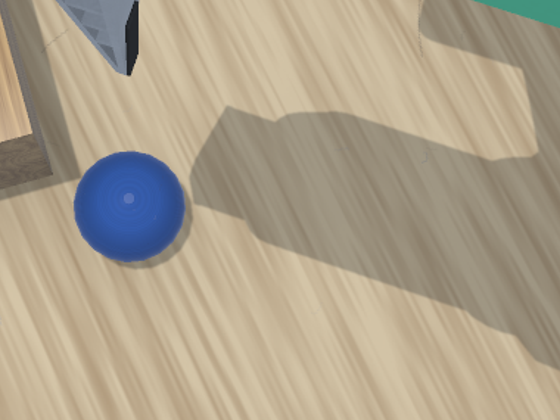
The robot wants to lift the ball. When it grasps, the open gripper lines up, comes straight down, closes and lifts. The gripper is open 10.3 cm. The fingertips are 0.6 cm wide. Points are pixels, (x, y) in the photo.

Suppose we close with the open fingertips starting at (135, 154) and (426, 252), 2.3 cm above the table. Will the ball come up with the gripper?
No
